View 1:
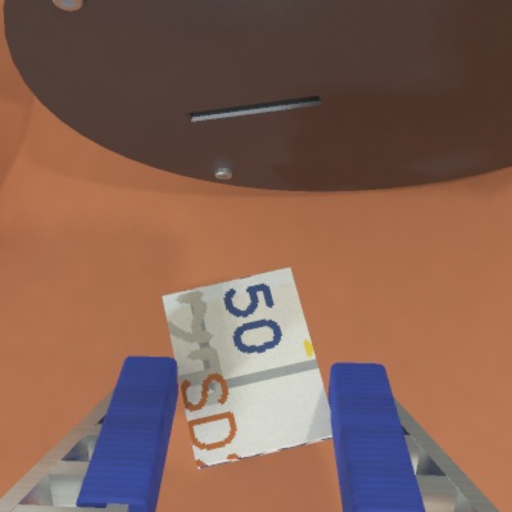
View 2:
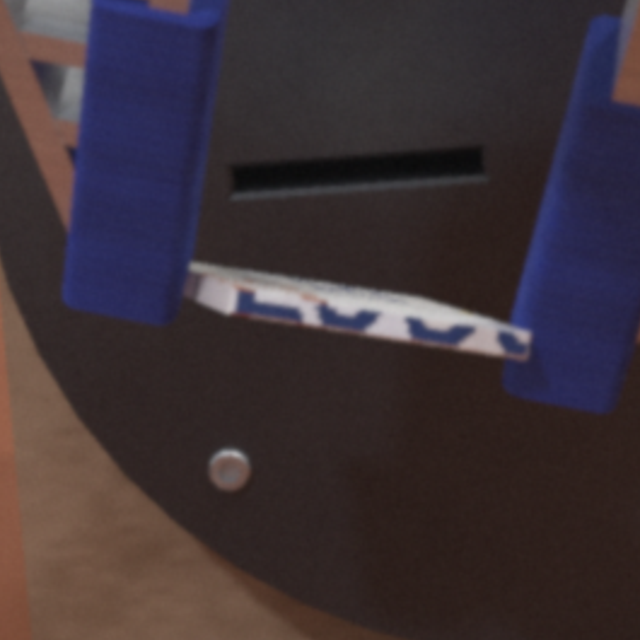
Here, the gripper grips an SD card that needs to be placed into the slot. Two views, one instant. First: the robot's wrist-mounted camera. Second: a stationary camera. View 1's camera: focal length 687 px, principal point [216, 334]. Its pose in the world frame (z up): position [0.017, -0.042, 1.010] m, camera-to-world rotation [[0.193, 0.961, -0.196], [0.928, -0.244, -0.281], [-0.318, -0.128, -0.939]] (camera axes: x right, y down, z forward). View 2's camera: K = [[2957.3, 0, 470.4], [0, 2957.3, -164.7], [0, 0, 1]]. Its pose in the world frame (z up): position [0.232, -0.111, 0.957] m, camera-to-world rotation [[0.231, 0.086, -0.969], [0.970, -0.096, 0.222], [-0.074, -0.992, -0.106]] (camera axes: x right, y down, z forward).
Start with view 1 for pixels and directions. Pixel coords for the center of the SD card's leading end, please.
[226, 283]
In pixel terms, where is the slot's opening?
[252, 109]
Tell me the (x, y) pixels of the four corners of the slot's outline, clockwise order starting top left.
[187, 114], [317, 97], [320, 103], [192, 120]
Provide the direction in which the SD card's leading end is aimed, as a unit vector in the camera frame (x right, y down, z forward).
[-0.21, -0.91, 0.35]
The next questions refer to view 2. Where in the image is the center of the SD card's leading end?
[287, 290]
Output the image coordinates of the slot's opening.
[357, 172]
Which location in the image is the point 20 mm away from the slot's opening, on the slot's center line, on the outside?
[351, 220]
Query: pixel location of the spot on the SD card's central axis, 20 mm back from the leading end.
[343, 309]
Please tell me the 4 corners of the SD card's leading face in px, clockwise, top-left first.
[155, 256], [420, 298], [416, 322], [150, 281]
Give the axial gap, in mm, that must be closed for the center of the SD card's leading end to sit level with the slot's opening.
31.8 mm
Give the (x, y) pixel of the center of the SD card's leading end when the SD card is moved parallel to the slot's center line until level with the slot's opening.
[305, 205]
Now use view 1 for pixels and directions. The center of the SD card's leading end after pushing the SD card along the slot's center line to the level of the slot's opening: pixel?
[229, 119]
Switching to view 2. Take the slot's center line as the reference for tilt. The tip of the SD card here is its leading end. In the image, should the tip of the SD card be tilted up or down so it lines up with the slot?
up
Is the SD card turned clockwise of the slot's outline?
Yes.
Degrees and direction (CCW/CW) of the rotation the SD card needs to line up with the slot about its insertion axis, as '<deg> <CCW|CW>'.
16 CCW
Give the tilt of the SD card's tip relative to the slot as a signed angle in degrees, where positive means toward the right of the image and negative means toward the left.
-16°
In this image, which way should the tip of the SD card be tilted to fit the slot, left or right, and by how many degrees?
Right, 16 degrees
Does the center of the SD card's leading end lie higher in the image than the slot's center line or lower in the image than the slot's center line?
lower
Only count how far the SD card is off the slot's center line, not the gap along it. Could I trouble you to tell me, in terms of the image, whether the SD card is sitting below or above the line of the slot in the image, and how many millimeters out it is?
Below, 3.3 mm
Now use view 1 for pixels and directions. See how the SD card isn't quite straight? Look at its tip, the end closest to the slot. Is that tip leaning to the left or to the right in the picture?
Left
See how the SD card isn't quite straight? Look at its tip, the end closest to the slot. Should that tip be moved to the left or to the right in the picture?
Right
